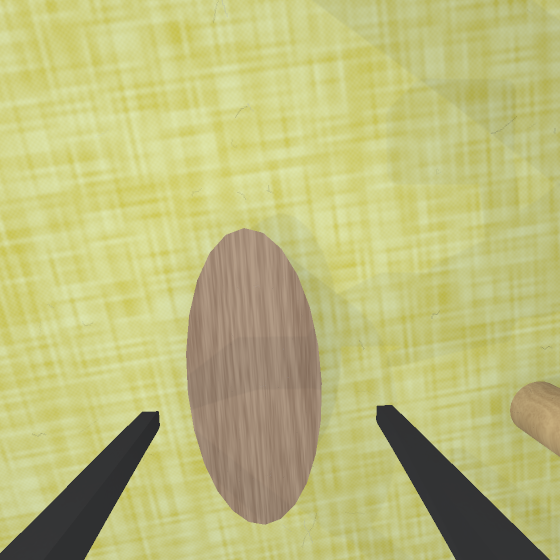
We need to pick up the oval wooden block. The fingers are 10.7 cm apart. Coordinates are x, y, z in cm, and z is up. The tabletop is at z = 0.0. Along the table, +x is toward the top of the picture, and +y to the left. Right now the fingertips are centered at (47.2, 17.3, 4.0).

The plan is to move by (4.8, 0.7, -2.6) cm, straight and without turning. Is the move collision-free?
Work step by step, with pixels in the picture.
Path of the gripper's tip: (270, 415) to (257, 307)
Height above the table: 4.0 cm to 1.3 cm
Nothing is in the way.
Answer: Yes.

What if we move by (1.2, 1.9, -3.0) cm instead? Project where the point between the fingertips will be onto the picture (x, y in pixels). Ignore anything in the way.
(237, 364)
